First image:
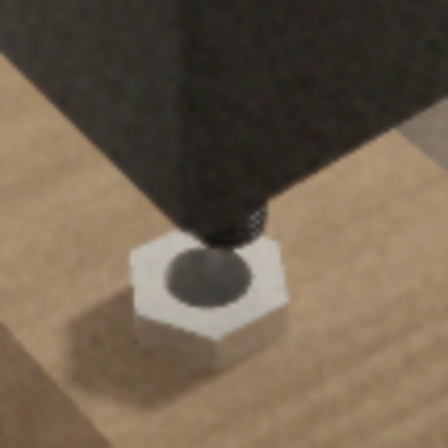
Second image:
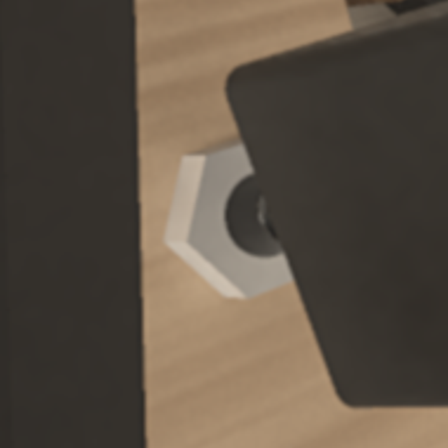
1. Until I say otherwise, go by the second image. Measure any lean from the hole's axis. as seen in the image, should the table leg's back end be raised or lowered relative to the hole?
it should be lowered.

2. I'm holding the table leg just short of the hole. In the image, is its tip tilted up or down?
Down

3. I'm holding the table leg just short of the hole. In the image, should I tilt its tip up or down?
Up

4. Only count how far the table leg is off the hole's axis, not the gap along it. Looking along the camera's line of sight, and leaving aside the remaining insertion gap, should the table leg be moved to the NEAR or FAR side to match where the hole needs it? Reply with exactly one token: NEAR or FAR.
FAR

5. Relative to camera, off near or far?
Near

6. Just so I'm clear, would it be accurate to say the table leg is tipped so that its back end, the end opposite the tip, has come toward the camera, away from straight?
No

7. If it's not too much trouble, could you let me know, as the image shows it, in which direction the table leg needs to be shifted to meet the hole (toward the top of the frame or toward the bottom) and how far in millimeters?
Toward the bottom of the frame, 0.8 mm

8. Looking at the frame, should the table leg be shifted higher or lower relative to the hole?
Lower

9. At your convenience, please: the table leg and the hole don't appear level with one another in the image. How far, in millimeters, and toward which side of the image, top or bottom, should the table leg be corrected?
Toward the bottom, 0.8 mm
